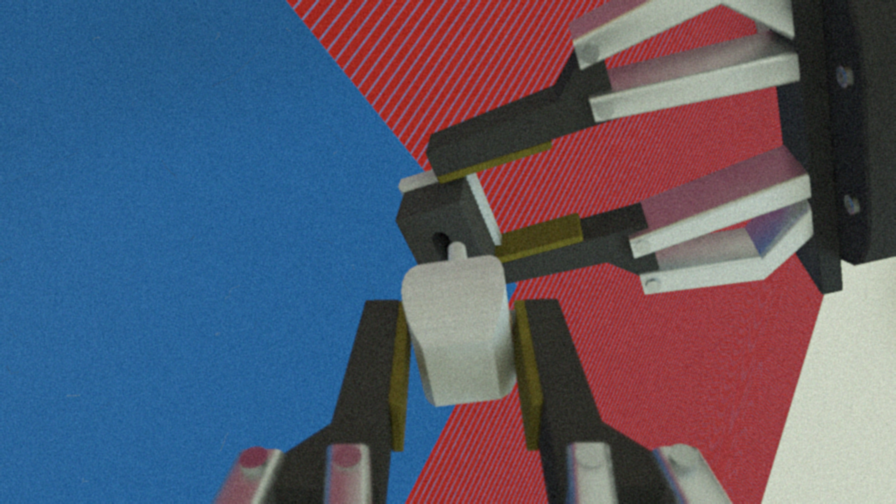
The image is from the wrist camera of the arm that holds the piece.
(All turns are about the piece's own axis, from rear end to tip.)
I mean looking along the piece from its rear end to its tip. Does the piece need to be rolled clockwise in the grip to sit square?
Yes

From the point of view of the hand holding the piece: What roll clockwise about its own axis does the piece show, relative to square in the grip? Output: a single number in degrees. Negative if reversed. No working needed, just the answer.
-9

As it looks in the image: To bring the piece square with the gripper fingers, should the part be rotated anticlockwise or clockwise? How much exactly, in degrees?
9° clockwise
